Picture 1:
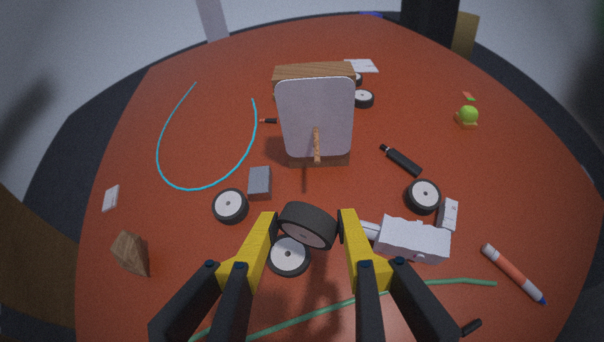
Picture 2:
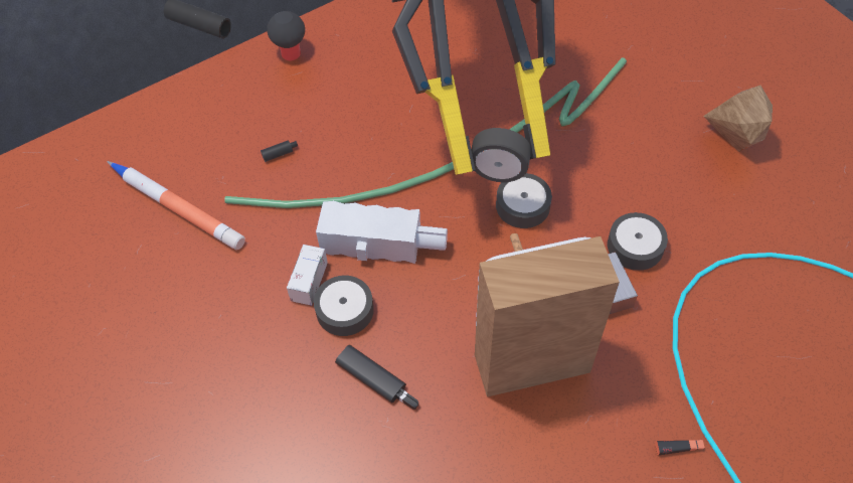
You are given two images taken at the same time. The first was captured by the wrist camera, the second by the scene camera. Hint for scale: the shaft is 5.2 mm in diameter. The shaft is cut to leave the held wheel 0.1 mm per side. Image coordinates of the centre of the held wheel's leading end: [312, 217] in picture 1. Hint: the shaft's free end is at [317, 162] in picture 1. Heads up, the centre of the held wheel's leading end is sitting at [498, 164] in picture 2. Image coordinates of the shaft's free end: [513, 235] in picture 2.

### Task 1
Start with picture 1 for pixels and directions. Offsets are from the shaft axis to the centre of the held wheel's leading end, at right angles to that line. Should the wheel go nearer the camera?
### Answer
No
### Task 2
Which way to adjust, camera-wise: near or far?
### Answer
Far.
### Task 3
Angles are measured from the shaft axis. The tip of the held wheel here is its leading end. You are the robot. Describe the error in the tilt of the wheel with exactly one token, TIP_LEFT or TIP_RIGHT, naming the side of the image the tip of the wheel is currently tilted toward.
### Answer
TIP_RIGHT
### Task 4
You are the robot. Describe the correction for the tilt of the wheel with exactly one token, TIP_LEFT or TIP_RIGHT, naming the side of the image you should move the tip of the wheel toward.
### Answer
TIP_LEFT
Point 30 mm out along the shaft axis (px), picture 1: [318, 194]
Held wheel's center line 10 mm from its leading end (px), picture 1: [305, 230]
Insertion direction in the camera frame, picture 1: [0.01, -0.79, 0.62]
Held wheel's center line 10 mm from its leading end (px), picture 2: [500, 152]
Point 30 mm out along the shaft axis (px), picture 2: [500, 197]
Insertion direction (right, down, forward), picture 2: [0.23, 0.82, -0.52]
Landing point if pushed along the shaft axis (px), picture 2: [521, 228]
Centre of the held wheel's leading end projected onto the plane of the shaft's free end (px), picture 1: [311, 158]
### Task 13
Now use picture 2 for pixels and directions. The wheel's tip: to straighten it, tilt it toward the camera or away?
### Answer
Away, by 7°.
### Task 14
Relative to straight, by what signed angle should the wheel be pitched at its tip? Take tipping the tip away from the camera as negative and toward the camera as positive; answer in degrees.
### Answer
-7°
